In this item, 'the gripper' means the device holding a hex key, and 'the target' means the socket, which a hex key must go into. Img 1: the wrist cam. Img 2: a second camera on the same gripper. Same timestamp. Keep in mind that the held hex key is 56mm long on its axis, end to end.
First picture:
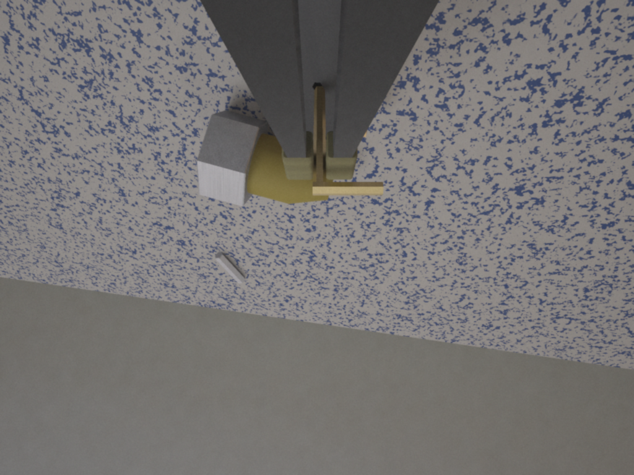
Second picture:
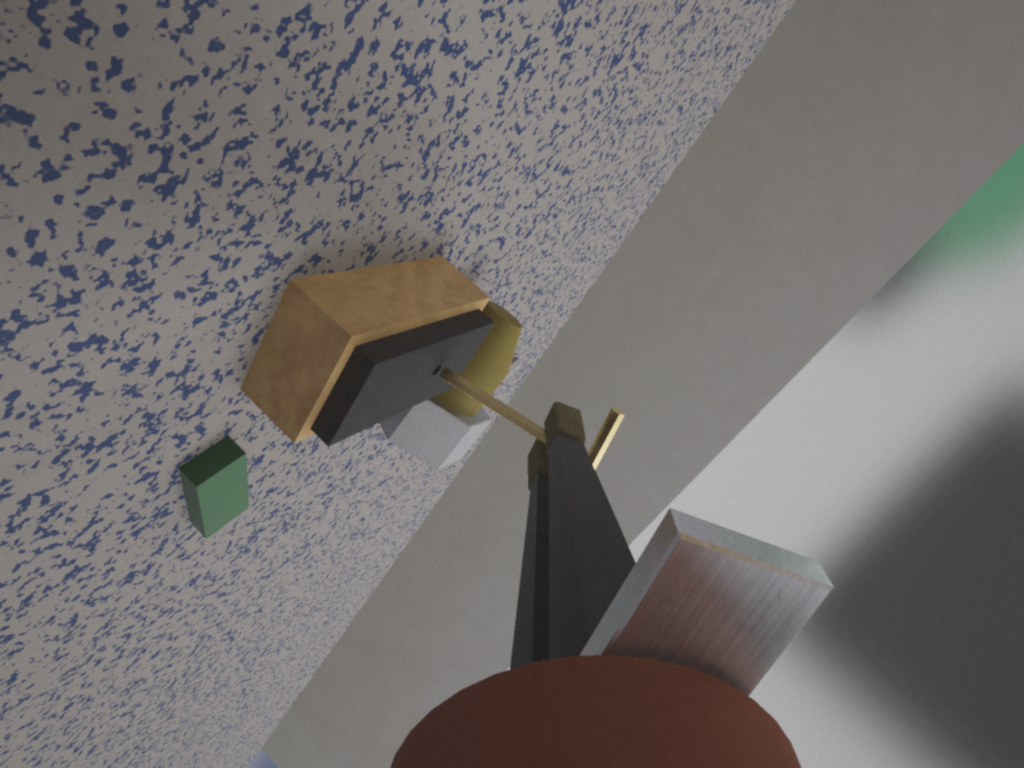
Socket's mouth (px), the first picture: (317, 87)
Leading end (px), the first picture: (319, 90)
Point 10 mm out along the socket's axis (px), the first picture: (312, 101)
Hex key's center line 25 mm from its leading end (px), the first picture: (319, 130)
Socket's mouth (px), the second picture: (436, 370)
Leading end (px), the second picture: (443, 372)
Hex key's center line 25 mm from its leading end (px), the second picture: (508, 413)
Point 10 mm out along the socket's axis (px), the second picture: (459, 391)
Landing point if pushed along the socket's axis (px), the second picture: (438, 367)
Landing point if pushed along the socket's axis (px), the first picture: (320, 87)
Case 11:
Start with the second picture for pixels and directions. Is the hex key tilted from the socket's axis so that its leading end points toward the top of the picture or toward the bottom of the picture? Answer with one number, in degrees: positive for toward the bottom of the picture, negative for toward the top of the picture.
9
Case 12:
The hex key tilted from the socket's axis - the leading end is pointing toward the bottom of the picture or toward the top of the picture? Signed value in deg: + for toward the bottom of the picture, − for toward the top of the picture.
9
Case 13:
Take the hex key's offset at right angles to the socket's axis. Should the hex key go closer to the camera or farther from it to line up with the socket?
Farther
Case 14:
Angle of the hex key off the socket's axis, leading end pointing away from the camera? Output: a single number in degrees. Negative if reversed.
6
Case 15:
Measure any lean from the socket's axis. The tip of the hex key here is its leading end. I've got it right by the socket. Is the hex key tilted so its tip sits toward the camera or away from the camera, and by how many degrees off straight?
Tip away from the camera, 6°
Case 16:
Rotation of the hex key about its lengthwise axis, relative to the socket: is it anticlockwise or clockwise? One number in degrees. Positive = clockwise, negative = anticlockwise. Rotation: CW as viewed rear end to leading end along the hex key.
2
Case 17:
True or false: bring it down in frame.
True
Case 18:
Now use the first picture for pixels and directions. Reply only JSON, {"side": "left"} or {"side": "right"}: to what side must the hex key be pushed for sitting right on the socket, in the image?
{"side": "left"}
